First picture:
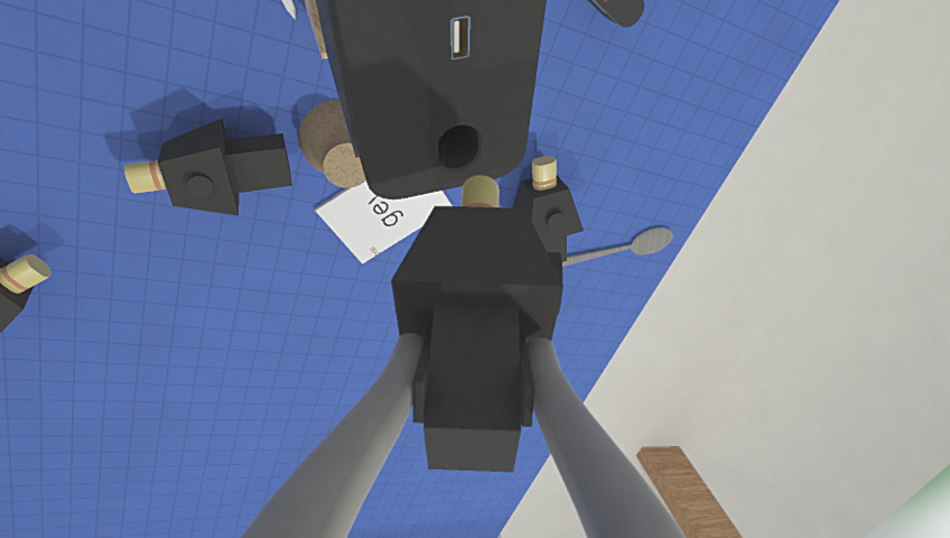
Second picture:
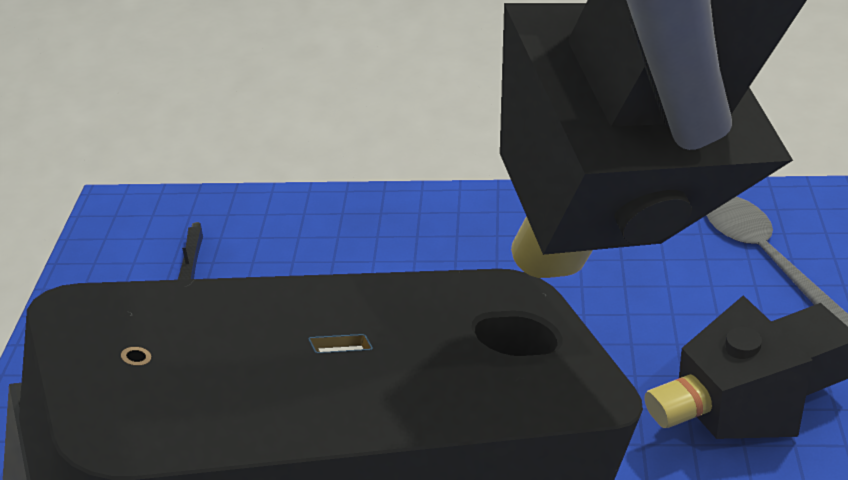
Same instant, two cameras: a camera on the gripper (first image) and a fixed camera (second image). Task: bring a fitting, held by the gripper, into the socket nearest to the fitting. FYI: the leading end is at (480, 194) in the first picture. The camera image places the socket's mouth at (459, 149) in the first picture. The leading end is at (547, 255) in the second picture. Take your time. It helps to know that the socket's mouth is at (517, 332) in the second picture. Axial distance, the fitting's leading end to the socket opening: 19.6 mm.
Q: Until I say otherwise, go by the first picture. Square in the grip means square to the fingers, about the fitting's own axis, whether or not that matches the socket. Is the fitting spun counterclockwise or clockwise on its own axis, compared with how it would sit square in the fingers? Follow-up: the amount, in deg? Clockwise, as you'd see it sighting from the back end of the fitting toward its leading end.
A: 0°
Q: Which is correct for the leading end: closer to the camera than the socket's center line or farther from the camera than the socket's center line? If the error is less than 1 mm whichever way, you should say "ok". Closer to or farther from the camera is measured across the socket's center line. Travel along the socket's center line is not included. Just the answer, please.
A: farther
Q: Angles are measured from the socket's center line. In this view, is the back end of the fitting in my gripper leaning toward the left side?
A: Yes
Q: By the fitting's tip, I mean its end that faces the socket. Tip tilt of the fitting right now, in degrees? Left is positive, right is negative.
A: -17°
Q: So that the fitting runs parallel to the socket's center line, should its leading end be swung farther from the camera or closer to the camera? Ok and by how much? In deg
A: closer, 10°
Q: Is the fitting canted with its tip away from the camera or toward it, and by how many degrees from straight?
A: Tip away from the camera, 10°
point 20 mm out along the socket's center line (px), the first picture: (477, 191)
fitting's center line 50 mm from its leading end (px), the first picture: (475, 321)
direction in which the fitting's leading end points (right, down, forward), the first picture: [0.03, -0.77, 0.63]
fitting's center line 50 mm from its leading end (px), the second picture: (638, 95)
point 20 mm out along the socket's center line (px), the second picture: (541, 258)
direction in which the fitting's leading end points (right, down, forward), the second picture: [-0.26, 0.60, 0.75]
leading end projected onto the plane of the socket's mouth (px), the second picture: (523, 328)
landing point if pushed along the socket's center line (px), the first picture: (462, 153)
